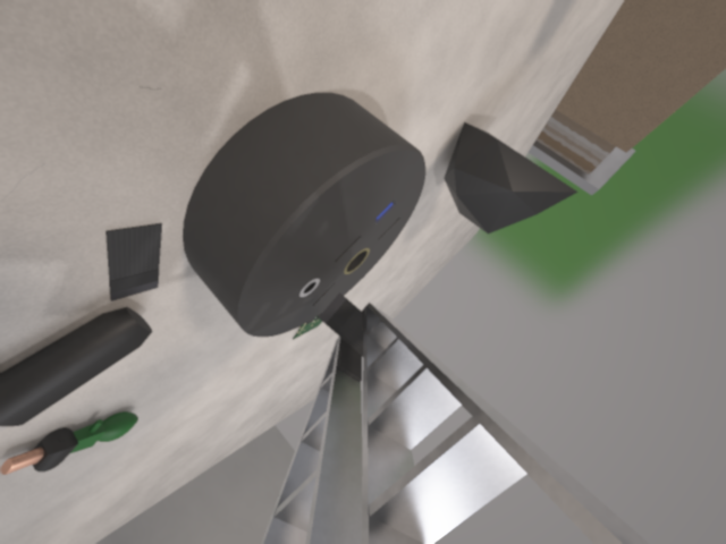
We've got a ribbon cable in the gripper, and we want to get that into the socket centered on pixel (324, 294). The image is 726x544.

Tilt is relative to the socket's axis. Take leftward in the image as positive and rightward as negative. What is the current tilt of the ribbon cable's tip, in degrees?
5°
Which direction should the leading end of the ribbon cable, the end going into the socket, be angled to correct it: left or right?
right
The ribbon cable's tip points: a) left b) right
a
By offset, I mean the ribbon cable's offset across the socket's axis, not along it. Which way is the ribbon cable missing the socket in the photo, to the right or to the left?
It's missing it to the left.
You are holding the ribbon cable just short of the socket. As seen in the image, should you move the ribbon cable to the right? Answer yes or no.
Yes
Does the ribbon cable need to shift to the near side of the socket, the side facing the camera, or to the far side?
far
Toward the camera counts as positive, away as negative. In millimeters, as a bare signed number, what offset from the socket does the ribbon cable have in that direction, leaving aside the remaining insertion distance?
19
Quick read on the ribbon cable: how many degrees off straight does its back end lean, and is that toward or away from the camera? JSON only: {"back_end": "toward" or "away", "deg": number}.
{"back_end": "away", "deg": 9}
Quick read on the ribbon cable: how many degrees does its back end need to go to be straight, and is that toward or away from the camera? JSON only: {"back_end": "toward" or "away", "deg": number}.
{"back_end": "toward", "deg": 9}
